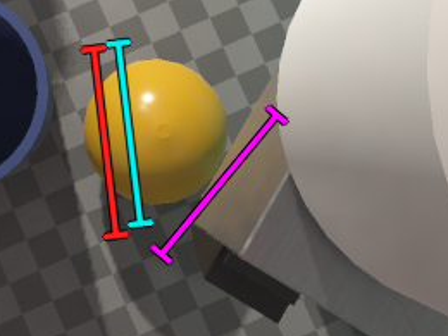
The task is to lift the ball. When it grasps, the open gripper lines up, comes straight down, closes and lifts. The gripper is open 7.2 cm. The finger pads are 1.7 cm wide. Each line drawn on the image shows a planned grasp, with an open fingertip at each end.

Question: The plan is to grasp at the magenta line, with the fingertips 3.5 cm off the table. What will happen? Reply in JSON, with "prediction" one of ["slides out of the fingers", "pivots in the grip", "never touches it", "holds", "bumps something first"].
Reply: {"prediction": "slides out of the fingers"}
